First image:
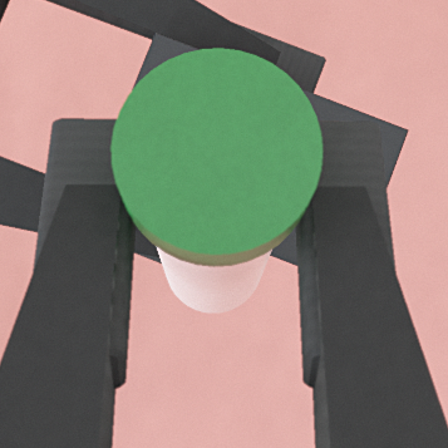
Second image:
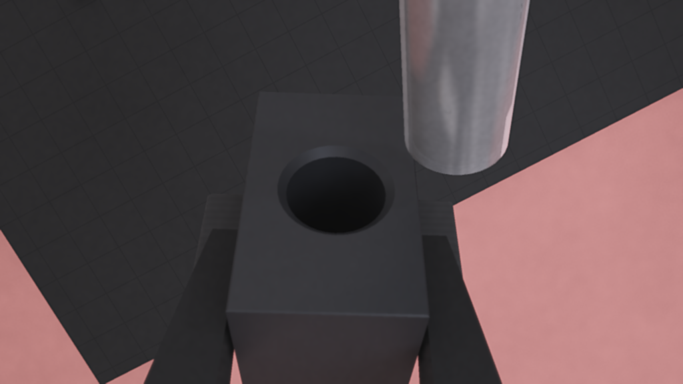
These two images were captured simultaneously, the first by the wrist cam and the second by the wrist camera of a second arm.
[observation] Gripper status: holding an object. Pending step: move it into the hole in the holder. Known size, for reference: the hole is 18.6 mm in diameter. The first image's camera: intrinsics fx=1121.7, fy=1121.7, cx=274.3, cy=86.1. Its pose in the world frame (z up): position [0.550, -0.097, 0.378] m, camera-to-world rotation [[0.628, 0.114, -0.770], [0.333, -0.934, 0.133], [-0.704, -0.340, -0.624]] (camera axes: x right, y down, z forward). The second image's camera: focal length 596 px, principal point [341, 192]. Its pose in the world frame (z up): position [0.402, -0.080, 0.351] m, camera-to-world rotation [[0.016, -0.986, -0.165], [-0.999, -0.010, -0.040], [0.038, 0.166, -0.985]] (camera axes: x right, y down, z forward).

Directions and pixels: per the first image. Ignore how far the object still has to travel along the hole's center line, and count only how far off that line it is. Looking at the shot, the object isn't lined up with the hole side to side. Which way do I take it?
Right
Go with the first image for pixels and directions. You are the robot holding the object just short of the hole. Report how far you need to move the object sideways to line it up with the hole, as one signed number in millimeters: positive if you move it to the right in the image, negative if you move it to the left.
+6.2 mm
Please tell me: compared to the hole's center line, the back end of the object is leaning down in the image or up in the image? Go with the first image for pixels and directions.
Up
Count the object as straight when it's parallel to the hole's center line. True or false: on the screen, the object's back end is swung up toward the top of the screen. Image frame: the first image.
True
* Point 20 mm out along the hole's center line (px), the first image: [249, 154]
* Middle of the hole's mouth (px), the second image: [336, 187]
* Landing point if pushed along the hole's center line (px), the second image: [443, 186]
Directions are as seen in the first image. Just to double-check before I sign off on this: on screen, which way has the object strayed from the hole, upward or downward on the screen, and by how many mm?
Downward, 19.0 mm
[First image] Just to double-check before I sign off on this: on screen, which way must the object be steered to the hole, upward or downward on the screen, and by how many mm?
Upward, 19.0 mm
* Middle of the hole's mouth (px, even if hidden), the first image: [249, 161]
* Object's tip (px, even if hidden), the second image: [455, 140]
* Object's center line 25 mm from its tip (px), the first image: [214, 245]
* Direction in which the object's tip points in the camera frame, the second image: [0.11, 0.63, 0.77]
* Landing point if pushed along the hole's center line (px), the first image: [215, 263]
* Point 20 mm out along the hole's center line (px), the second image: [340, 105]
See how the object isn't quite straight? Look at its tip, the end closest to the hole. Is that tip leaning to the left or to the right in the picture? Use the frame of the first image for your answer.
Left
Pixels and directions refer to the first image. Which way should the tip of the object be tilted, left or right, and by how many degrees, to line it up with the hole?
Right, 1.9 degrees
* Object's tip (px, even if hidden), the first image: [213, 264]
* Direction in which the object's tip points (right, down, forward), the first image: [-0.06, 0.27, 0.96]
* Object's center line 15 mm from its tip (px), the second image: [459, 71]
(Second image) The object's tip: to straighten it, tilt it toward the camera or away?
Toward, by 2.5°.
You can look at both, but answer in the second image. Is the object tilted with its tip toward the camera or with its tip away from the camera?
It's tilted 2.5° with its tip away from the camera.
